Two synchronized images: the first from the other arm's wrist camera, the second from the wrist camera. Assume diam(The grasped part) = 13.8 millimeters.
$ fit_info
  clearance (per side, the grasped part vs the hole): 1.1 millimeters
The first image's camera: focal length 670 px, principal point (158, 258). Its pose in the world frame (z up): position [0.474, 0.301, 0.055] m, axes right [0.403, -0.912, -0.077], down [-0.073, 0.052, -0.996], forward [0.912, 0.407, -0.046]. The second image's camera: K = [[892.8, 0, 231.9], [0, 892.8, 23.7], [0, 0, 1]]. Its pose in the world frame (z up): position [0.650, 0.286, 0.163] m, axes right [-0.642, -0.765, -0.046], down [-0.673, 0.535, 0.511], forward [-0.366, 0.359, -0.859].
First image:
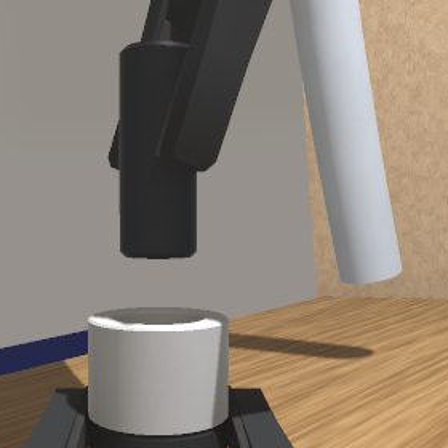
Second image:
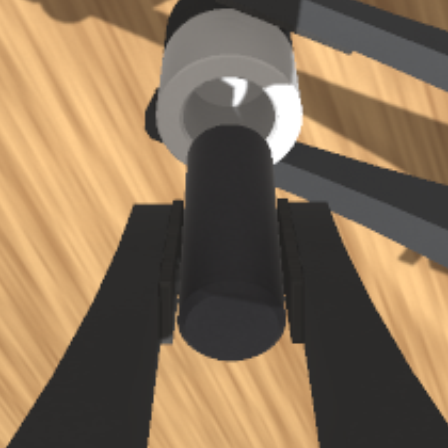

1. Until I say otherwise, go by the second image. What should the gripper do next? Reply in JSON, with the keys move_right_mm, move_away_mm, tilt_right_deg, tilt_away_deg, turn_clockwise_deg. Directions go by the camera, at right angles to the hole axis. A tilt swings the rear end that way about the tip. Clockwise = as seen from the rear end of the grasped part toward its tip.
{"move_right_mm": 0.0, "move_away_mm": 0.0, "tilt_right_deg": 0, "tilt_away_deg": 0, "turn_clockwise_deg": 0}

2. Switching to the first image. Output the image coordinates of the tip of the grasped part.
(158, 256)

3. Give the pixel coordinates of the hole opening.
(158, 316)

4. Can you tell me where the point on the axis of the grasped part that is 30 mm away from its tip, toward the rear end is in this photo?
(158, 86)

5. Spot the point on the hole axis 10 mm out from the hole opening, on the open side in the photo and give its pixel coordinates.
(158, 261)

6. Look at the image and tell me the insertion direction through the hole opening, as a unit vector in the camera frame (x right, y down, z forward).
[0.00, 1.00, 0.07]

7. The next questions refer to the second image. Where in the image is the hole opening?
(229, 119)

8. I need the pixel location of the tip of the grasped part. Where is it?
(229, 156)

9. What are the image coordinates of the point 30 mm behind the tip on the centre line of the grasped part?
(231, 290)

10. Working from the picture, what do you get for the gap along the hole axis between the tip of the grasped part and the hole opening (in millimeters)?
10.8 mm

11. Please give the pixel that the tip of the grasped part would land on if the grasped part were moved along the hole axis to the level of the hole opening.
(229, 119)

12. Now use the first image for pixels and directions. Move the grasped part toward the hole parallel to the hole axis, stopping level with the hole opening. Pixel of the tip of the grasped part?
(158, 316)
